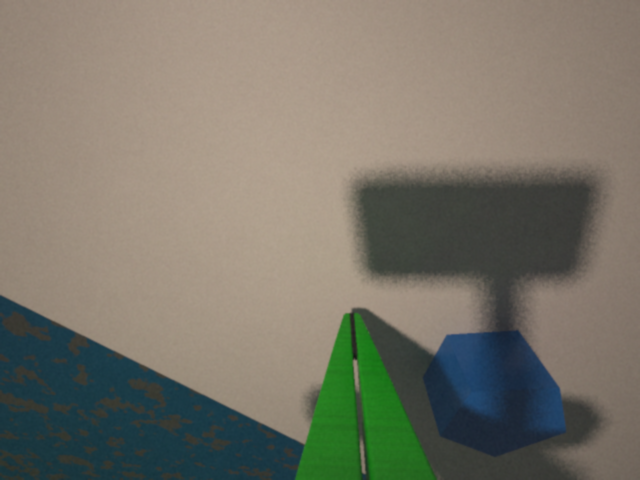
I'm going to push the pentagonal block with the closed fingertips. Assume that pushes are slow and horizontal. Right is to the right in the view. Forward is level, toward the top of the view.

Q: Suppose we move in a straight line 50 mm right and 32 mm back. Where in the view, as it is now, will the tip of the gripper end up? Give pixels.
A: (455, 370)

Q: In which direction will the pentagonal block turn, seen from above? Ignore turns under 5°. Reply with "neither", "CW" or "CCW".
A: neither
